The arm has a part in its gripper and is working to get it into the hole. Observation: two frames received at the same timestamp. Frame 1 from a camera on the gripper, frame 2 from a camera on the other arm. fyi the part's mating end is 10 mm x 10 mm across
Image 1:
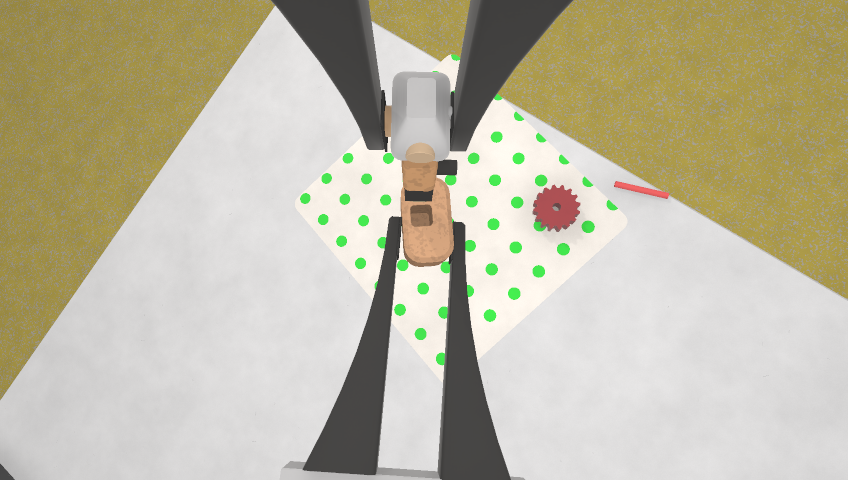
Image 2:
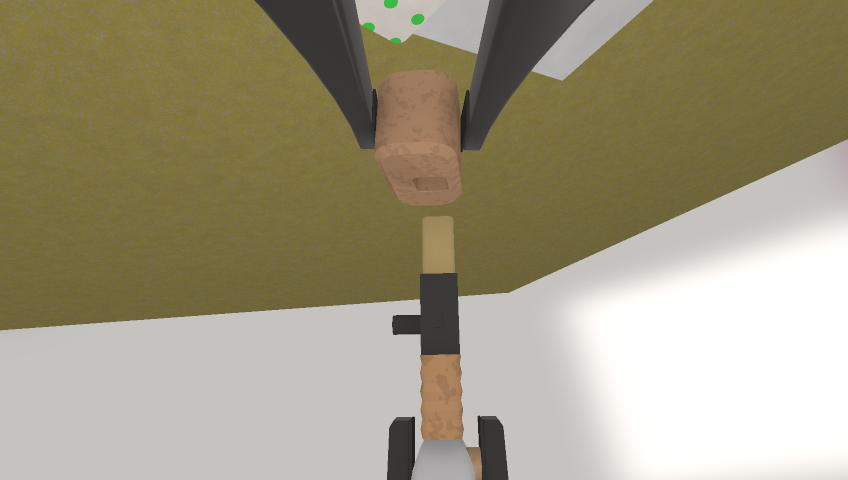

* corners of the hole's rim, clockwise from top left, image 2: (411, 178), (445, 176), (448, 190), (417, 191)
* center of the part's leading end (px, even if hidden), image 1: (418, 191)
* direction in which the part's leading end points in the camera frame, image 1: [-0.02, 0.18, 0.98]
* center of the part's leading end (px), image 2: (437, 220)
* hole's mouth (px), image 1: (421, 215)
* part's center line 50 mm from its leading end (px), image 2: (441, 379)
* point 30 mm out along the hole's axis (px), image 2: (428, 277)
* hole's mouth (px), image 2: (430, 184)
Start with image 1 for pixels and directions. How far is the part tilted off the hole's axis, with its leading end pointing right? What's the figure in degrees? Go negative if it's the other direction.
2
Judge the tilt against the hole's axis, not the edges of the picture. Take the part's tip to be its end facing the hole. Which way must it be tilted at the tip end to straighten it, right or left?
left
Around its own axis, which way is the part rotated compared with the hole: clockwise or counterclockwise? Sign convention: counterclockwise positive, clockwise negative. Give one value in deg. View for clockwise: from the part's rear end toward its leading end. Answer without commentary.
-5
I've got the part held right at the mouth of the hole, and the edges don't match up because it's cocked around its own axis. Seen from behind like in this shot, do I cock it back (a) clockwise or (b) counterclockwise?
b
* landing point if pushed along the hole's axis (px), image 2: (438, 196)
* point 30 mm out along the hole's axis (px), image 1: (425, 201)
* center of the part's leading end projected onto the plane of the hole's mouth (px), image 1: (417, 196)
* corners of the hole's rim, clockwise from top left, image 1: (409, 205), (431, 204), (433, 225), (411, 226)
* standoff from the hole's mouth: 8.7 mm
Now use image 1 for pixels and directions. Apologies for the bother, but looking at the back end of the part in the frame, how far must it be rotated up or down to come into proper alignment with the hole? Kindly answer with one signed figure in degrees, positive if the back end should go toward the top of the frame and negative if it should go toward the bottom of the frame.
-2°
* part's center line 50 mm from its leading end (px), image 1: (419, 151)
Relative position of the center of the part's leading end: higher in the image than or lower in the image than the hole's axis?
higher
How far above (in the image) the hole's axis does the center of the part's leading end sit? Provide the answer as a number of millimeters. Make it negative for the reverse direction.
9.5
